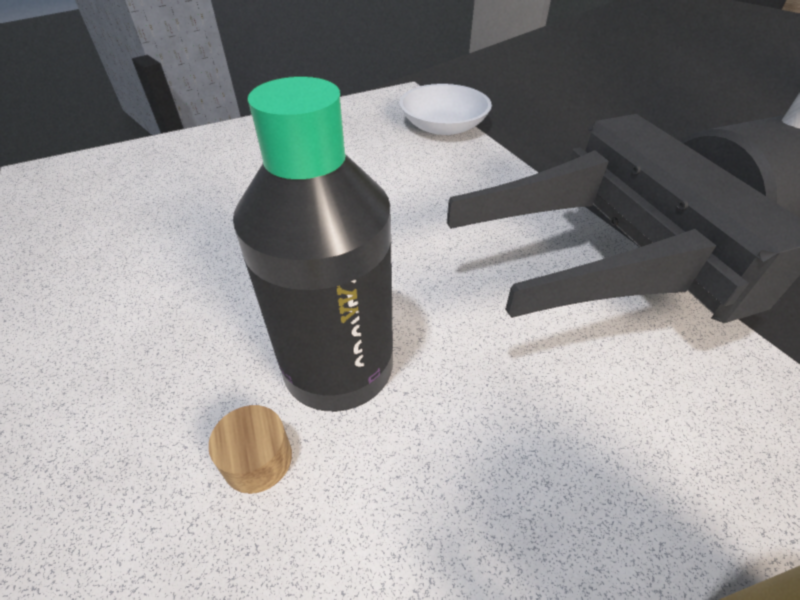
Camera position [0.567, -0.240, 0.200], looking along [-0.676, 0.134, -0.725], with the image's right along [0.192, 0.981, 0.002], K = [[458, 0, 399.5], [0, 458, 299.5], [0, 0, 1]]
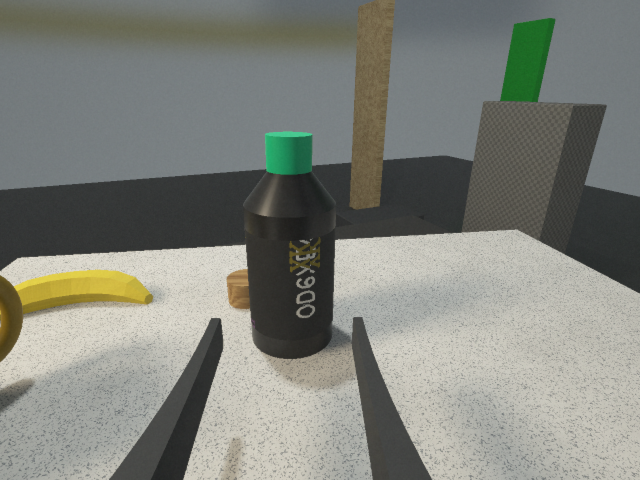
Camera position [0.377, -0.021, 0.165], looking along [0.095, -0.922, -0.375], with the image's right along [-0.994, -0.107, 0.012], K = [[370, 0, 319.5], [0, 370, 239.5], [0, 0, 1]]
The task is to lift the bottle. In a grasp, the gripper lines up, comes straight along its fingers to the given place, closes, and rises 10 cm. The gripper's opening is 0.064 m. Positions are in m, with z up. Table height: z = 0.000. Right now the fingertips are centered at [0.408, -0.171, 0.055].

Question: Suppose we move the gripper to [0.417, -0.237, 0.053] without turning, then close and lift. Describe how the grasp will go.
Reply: It's held firmly, and lifts cleanly.

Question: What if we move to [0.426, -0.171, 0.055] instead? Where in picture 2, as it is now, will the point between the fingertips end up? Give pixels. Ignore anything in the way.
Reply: [251, 328]

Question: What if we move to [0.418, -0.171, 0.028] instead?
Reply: [269, 372]

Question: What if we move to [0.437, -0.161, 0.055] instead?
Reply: [225, 339]

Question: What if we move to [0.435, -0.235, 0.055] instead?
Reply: [266, 270]
